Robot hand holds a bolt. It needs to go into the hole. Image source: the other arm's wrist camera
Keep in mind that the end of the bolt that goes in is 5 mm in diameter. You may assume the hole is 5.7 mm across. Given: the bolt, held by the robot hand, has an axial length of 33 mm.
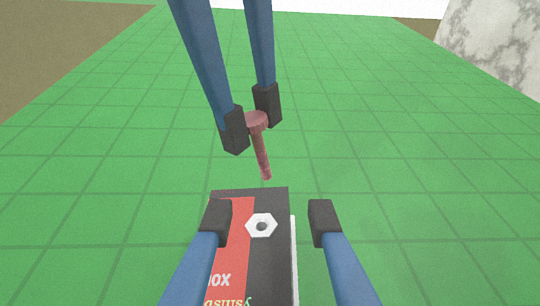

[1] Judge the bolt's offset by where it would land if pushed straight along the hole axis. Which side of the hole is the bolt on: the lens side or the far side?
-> the far side

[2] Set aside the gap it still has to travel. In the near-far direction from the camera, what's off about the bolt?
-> It's too far from the camera.

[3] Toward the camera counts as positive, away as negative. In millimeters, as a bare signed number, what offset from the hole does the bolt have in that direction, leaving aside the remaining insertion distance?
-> -6.8

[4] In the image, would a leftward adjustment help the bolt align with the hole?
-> Yes

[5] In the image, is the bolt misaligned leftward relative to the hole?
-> No

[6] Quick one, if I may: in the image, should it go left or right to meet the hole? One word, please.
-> left

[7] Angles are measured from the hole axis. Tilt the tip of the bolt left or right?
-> Left

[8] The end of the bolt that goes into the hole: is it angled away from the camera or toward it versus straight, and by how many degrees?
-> Away from the camera, 2°
